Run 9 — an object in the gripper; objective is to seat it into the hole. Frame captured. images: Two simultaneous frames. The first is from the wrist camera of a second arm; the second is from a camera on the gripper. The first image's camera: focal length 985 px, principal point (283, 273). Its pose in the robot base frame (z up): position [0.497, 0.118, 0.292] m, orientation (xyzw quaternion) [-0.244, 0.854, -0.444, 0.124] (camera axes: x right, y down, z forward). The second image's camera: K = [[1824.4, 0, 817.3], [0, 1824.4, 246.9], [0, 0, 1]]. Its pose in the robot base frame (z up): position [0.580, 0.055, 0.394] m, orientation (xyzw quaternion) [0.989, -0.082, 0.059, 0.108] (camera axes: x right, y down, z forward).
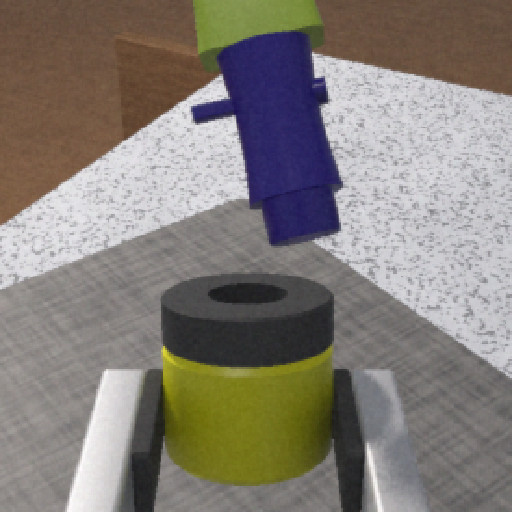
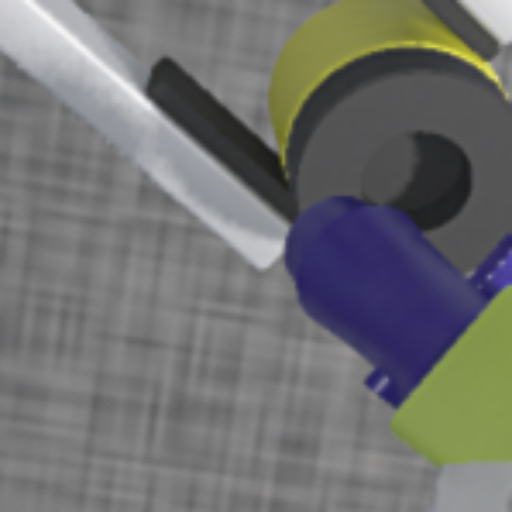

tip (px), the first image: (306, 238)
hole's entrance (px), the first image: (247, 293)
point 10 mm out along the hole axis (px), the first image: (247, 223)
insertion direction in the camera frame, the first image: [0.00, 0.97, 0.25]
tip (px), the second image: (328, 240)
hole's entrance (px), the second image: (417, 183)
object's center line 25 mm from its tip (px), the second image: (476, 371)
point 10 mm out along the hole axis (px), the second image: (435, 226)
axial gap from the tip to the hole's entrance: 9.2 mm
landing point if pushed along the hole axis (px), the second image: (316, 198)
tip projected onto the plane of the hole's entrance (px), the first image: (305, 305)

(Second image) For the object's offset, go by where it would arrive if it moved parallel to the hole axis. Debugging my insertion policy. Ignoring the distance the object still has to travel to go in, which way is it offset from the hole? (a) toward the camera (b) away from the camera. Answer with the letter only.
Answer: a

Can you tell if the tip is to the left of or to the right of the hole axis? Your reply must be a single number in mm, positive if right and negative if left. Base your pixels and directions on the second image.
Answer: -9.7

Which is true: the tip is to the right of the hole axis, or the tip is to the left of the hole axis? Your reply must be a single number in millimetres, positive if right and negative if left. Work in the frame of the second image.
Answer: -9.7

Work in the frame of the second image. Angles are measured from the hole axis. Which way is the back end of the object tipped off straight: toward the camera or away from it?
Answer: The back end is tipped away from the camera.

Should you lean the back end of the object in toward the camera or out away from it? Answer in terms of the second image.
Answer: toward

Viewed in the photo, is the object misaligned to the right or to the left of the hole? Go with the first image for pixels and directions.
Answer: Right

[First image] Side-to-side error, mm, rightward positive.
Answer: 8.0 mm
